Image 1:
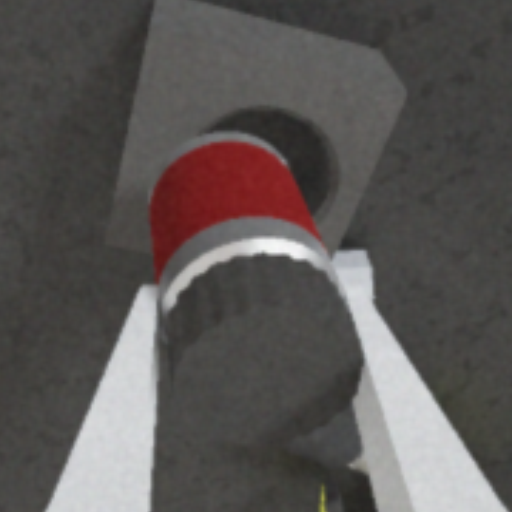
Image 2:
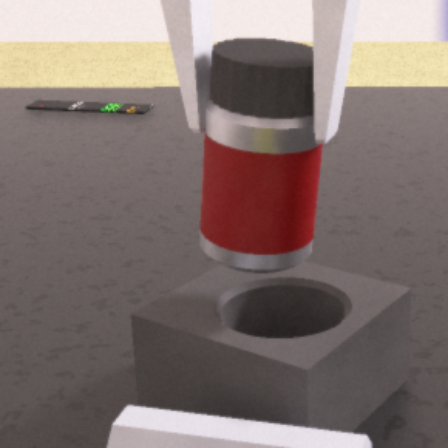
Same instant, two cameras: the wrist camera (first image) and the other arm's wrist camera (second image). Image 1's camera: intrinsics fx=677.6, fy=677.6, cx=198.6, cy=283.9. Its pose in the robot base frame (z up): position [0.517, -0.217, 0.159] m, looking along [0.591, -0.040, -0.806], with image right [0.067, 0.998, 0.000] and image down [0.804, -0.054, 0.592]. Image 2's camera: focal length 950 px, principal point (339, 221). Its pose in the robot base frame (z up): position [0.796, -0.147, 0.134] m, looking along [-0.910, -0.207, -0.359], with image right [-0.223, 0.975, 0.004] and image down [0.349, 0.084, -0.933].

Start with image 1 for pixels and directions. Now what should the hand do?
Swing the held jar's tail end 6° to the left, pivoting on its leading end. Shift the held jar 8.1 mm to the right and 5.1 mm further from the camera. Then push it straight in.
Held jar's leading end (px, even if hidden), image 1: (220, 194)
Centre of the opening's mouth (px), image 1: (258, 183)
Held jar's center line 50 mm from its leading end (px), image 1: (267, 371)
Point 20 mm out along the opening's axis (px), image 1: (266, 232)
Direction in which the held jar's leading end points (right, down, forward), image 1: [-0.11, -0.60, 0.79]
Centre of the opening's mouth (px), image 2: (283, 305)
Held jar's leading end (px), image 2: (255, 251)
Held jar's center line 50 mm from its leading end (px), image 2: (270, 59)
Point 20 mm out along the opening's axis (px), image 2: (281, 232)
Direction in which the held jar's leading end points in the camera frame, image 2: [-0.10, 0.91, 0.40]
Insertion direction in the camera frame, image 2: [0.00, 0.93, 0.36]
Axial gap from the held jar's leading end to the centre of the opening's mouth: 12.4 mm
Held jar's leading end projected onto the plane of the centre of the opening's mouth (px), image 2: (257, 294)
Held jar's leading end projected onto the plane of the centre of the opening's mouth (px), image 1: (218, 166)
